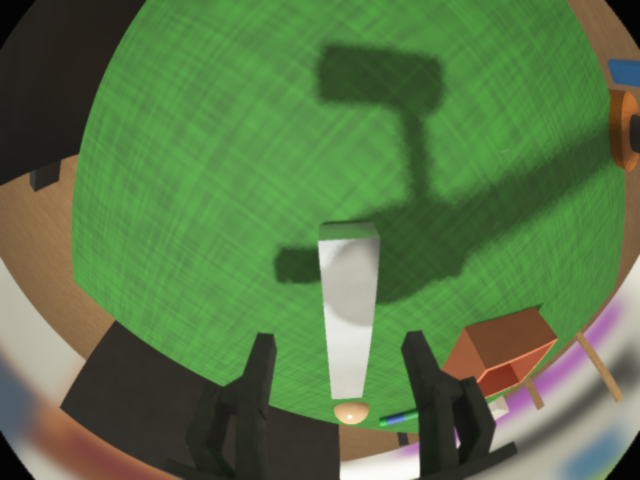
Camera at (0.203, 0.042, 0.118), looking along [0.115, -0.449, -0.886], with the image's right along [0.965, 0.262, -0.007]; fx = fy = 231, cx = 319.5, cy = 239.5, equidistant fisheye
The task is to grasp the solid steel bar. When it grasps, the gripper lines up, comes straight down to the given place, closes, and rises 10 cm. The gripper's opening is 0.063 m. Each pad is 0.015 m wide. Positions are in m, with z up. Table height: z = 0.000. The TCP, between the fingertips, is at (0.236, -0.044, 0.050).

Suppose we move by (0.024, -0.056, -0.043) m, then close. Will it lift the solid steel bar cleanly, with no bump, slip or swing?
Yes
